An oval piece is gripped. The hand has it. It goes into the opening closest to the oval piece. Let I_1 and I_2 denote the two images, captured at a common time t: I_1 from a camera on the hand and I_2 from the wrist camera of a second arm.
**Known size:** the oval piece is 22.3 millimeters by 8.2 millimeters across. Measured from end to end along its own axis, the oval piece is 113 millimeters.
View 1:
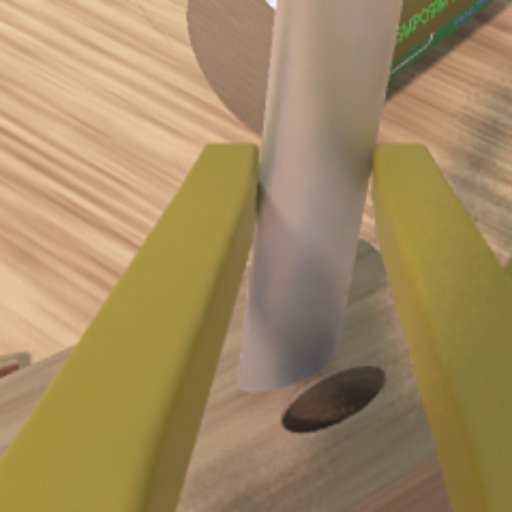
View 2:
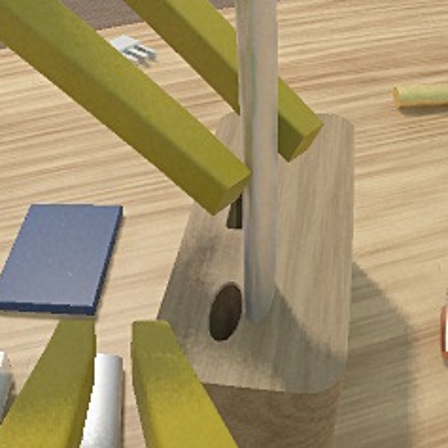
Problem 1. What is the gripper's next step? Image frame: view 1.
Swing the oval piece's top 3.3° left and 2.9° closer to the camera, pivoting on its tip. Twist it 2.9° counterclockwise, as seen from its top. Move the oval piece 10 mm right and 4 mm closer to the camera. Then push it straight in.

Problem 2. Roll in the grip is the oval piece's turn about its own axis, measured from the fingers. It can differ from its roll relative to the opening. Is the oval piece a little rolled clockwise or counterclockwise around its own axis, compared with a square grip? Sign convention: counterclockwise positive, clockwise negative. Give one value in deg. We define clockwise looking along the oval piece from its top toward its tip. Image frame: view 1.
28.6

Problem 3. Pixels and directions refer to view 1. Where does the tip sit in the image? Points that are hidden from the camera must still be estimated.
[288, 367]

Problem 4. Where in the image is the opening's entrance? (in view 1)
[335, 396]

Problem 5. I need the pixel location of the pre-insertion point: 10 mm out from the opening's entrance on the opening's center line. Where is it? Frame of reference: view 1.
[338, 367]

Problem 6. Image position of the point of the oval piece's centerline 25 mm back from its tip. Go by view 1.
[300, 285]

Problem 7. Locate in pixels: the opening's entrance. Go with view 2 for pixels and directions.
[225, 310]

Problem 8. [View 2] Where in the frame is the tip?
[259, 296]

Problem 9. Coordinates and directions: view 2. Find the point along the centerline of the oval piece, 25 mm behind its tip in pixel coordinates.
[260, 235]

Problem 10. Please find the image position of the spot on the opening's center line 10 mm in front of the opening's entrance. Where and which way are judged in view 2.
[225, 286]

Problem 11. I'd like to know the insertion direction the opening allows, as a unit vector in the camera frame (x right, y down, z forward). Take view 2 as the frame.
[0.13, 0.79, 0.60]

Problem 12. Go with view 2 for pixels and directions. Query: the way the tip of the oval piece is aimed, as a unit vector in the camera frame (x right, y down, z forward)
[0.14, 0.74, 0.65]

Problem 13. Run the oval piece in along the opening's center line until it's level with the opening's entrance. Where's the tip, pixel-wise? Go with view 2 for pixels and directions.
[259, 300]

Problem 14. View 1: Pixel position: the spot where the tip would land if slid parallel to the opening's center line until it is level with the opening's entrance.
[288, 371]

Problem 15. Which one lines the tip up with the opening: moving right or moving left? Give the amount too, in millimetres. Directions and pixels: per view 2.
10 mm left
